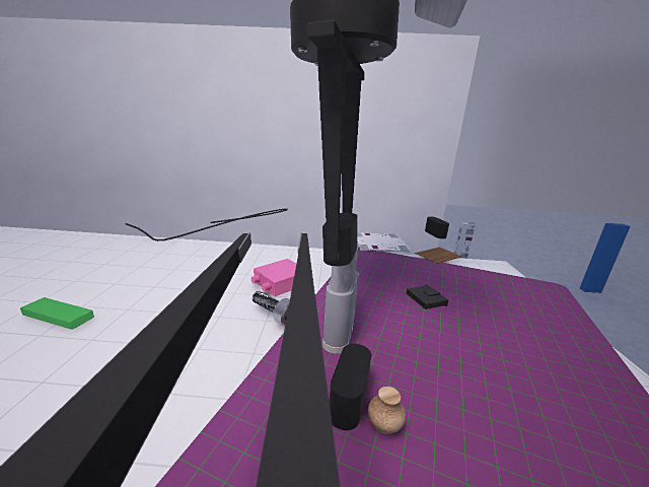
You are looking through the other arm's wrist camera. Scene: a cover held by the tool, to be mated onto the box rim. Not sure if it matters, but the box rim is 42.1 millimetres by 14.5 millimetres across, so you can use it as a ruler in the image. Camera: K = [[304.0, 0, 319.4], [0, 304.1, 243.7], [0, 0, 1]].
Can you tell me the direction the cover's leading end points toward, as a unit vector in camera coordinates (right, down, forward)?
[0.04, 0.94, 0.33]
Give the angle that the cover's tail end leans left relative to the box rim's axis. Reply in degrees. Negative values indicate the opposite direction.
5
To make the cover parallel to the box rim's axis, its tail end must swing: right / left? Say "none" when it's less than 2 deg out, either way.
right
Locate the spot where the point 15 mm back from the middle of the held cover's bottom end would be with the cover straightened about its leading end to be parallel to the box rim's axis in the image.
(343, 234)
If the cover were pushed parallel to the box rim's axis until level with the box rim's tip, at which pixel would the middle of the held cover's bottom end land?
(341, 256)
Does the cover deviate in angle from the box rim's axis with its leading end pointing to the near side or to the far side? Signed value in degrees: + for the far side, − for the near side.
-1
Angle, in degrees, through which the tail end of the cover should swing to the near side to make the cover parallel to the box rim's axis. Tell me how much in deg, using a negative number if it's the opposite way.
1
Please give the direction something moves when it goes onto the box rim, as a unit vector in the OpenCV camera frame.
[-0.05, 0.93, 0.36]
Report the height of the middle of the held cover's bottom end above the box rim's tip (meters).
0.0022
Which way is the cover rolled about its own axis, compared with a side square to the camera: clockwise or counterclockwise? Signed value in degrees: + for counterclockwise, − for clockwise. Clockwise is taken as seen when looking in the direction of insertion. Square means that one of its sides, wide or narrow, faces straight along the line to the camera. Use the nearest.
-12
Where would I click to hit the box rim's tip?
(345, 253)
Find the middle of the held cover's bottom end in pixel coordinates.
(341, 253)
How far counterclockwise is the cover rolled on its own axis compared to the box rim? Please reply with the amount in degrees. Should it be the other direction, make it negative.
0
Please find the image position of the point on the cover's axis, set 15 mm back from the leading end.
(341, 234)
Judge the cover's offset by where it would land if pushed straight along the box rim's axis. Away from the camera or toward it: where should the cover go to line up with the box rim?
Away from it
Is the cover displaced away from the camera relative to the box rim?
No
